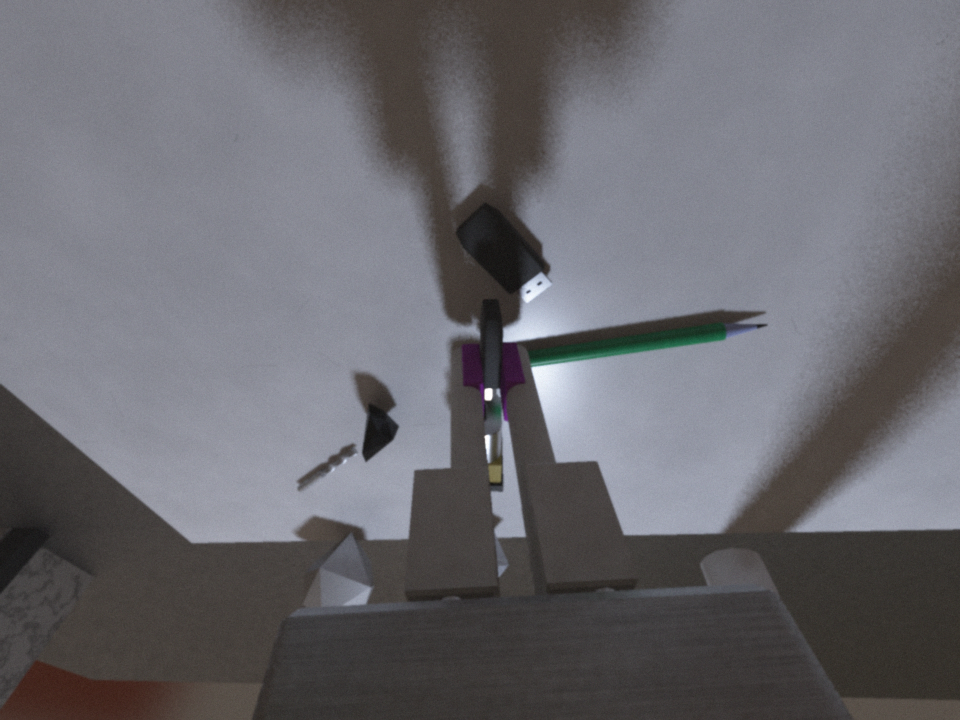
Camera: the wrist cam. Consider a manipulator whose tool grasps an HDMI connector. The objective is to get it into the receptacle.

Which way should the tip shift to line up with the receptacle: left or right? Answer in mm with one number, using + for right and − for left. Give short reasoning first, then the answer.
Tip at [489, 389], receptacle at [481, 412]
Gap along the axis ≈ 19.1 mm
Pushed straight in, it lands at [488, 416]
Its miss has a component of 7.3 px right
Scale that way ≈ 1.95 px/mm
Offset = 7.3 / 1.95 = 3.7 mm
=> -3.7
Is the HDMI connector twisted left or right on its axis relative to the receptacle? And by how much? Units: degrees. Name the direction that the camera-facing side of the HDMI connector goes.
right, 5°
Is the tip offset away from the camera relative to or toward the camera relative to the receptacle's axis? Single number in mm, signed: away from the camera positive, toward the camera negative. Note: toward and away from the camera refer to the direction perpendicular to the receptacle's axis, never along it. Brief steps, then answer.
Tip at [489, 389], receptacle at [481, 412]
Gap along the axis ≈ 19.1 mm
Pushed straight in, it lands at [488, 416]
Its miss has a component of 3.6 px toward the camera
Scale that way ≈ 1.46 px/mm
Offset = 3.6 / 1.46 = 2.5 mm
=> -2.5
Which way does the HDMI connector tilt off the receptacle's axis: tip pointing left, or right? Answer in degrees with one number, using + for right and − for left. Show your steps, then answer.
Tip at [489, 389]
30 mm back along its center line: [490, 339]
If it were straight, that would be at [490, 339]
The difference has a component of 0.4 px right
At about 2.32 px/mm, that's 0.4 / 2.32 = 0.2 mm
Its tail end leans asin(0.2 / 30) = 0° that way
=> 0
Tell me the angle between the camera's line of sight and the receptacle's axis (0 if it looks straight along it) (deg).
42°
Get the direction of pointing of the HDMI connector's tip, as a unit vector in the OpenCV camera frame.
[0.00, 0.77, 0.64]
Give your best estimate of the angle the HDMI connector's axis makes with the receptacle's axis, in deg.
1°
